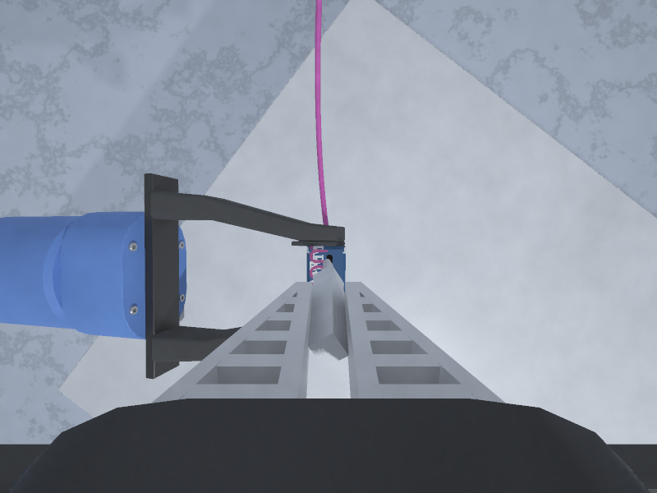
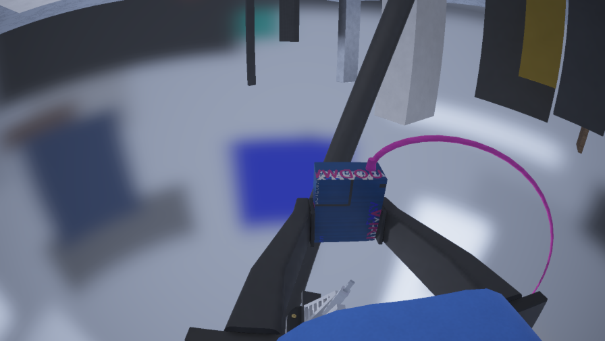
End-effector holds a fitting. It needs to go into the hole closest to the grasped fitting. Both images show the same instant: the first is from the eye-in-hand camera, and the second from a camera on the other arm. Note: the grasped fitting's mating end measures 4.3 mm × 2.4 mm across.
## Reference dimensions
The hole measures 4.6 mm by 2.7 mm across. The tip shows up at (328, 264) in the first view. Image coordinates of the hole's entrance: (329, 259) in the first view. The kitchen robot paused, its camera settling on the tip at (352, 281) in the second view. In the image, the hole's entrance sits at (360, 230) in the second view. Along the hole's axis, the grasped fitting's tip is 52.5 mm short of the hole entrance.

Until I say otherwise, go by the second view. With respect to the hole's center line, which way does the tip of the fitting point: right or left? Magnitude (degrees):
right, 18°
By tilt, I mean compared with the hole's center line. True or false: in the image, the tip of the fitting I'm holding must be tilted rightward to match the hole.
False
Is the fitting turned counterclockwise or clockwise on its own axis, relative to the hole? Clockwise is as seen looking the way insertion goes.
counterclockwise
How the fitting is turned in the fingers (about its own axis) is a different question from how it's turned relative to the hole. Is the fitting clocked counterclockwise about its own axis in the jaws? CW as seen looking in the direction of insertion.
yes
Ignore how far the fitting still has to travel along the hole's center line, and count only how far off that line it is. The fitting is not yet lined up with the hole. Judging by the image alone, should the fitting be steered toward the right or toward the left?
Toward the left
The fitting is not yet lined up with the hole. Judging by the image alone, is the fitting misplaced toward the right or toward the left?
Toward the right
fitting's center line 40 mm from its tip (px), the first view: (328, 326)
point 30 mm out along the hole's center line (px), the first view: (329, 264)
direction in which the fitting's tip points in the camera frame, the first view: [0.00, -0.35, 0.94]
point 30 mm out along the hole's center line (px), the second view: (354, 262)
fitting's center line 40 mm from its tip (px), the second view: (331, 308)
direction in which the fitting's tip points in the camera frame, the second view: [0.33, -0.82, -0.46]
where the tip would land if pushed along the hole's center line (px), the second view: (363, 230)
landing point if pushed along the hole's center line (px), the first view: (329, 255)
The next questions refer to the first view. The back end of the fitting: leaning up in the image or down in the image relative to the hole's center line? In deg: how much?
down, 19°
